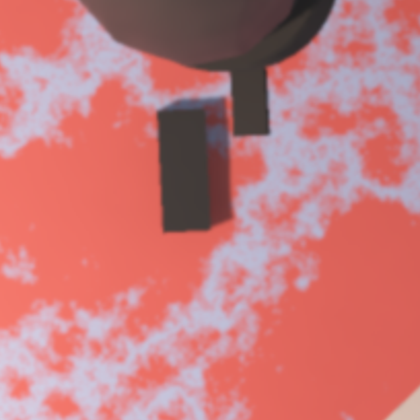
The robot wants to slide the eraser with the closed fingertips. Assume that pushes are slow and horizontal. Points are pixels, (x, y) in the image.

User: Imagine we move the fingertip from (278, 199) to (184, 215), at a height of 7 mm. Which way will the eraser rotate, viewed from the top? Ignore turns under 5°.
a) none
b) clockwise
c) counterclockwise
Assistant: b
